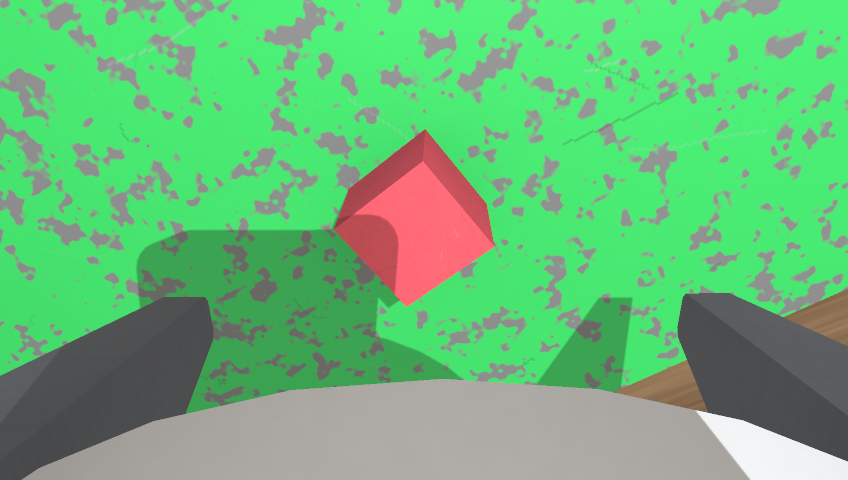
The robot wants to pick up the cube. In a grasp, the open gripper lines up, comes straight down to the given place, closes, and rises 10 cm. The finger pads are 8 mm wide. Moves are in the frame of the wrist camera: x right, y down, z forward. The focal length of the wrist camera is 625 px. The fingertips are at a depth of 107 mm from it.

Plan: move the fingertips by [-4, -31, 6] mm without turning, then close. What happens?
It slips out as the fingers close.
